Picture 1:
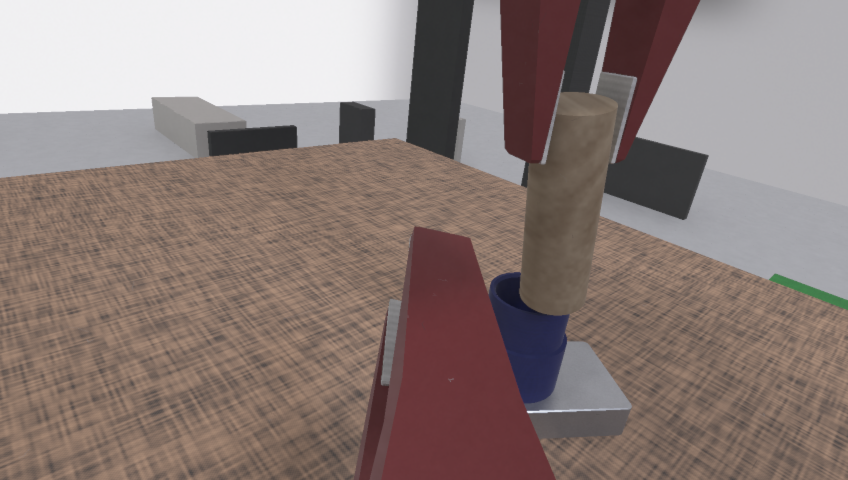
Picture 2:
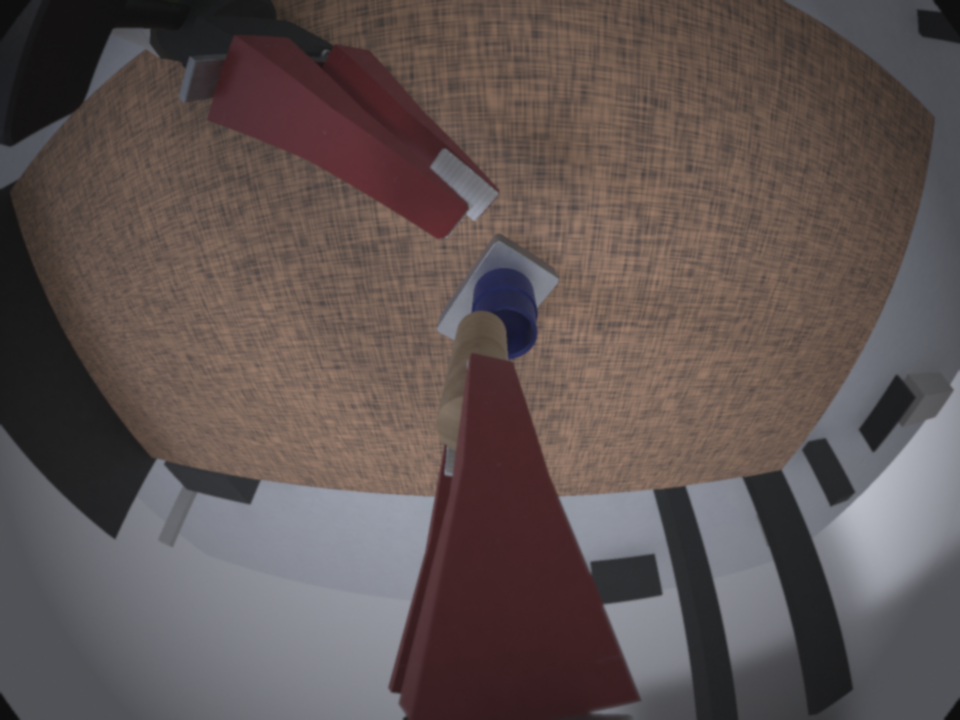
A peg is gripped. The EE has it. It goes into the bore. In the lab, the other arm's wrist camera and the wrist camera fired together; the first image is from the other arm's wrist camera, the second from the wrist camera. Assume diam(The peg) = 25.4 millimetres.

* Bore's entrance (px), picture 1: (531, 292)
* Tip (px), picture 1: (552, 294)
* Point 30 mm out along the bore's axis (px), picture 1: (545, 227)
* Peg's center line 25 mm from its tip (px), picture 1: (558, 240)
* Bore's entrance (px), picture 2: (505, 334)
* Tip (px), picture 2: (481, 334)
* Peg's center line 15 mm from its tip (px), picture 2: (480, 347)
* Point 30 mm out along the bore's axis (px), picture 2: (506, 370)
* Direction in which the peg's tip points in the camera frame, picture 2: [0.03, -0.48, 0.87]
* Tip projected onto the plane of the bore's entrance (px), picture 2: (481, 326)
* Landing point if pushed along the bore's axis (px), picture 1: (548, 309)

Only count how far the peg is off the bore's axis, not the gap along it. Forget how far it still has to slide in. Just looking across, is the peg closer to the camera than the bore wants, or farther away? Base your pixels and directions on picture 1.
closer

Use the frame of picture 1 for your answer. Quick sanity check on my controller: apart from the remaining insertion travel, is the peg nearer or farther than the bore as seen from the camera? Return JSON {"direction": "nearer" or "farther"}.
{"direction": "nearer"}

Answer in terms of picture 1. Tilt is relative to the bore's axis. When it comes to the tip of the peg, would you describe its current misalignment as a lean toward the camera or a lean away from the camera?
Away

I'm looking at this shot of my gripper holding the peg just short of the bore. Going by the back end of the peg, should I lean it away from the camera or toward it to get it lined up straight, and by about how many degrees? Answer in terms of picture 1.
Away from the camera, 9.4°

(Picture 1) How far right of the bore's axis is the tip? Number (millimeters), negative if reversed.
8.3

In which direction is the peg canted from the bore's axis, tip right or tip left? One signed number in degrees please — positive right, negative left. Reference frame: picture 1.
5.6

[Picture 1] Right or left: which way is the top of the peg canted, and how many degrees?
Left, 5.6 degrees

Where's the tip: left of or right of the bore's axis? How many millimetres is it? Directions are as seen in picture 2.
12.6 mm left

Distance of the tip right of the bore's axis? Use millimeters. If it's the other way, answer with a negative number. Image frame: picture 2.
-12.6

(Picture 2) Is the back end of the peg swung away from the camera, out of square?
No
